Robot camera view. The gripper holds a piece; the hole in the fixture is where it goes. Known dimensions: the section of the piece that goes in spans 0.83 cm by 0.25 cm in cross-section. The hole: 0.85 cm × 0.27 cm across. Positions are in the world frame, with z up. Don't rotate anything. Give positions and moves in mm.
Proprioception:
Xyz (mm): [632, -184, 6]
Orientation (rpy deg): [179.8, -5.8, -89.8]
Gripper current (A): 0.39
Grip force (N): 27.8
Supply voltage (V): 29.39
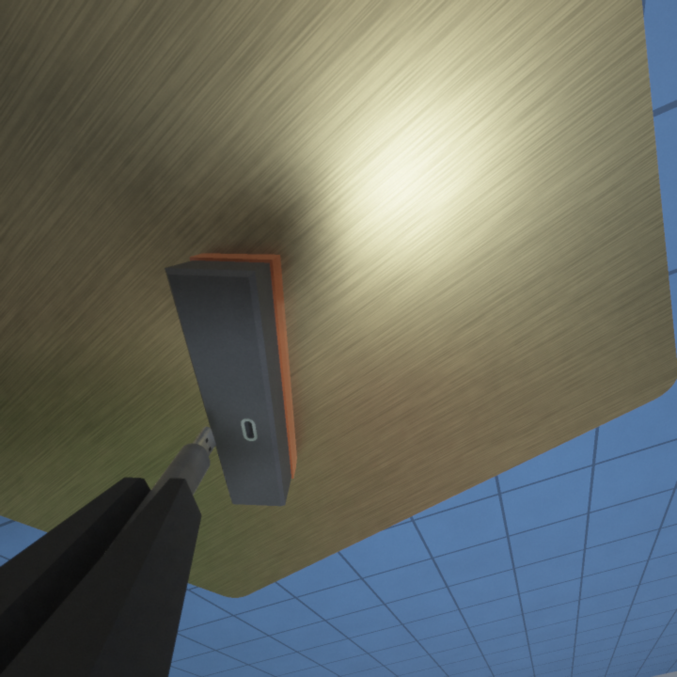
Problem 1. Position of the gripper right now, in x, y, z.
[632, -184, 6]

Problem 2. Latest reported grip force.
27.8 N

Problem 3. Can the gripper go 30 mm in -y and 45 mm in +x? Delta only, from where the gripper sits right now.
[45, -30, 0]
